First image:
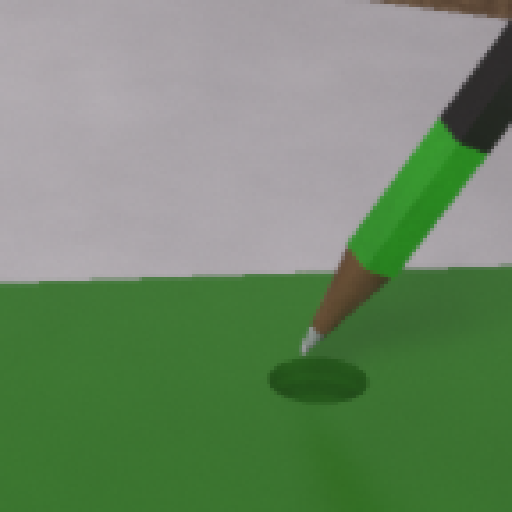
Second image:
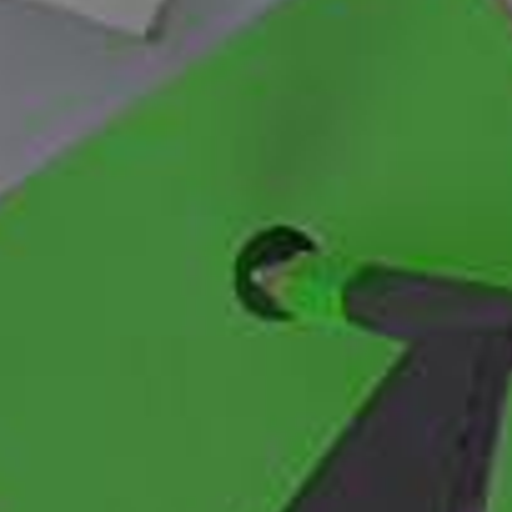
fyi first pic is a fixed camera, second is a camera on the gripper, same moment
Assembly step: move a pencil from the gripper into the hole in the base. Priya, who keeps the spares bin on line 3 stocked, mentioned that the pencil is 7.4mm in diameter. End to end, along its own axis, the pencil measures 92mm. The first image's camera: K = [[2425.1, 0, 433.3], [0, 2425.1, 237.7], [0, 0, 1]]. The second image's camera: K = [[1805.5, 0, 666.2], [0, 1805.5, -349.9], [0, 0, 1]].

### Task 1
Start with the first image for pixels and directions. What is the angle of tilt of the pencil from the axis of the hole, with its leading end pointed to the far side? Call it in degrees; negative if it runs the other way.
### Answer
14

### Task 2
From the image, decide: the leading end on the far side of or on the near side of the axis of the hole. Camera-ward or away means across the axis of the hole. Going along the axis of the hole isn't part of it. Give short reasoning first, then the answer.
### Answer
Leading end at [302, 351], hole at [318, 380]
Gap along the axis ≈ 2.8 mm
Pushed straight in, it lands at [301, 374]
Its miss has a component of 5.0 px to the far side
Scale that way ≈ 4.18 px/mm
Offset = 5.0 / 4.18 = 1.2 mm
Answer: far side

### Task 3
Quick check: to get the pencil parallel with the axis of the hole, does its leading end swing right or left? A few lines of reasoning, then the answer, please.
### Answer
Leading end at [302, 351]
30 mm back along its center line: [442, 163]
If it were straight, that would be at [312, 98]
The difference has a component of 132.0 px right
At about 9.52 px/mm, that's 132.0 / 9.52 = 13.9 mm
Its back end leans asin(13.9 / 30) = 28° that way, so its leading end points left
Answer: right
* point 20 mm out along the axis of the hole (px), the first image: [325, 215]
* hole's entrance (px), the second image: [277, 273]
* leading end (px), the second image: [255, 273]
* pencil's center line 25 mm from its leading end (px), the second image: [334, 290]
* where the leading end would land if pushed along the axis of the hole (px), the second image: [259, 271]
